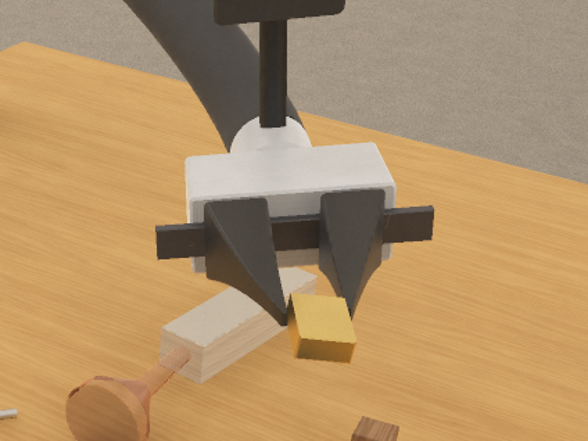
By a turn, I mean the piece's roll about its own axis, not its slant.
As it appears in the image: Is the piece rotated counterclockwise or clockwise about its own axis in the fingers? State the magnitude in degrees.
clockwise, 11°

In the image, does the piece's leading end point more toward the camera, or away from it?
toward

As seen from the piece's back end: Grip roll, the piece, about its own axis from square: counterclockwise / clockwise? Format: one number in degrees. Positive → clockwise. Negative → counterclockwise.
-11

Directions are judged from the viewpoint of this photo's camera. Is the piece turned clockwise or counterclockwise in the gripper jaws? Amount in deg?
clockwise, 11°
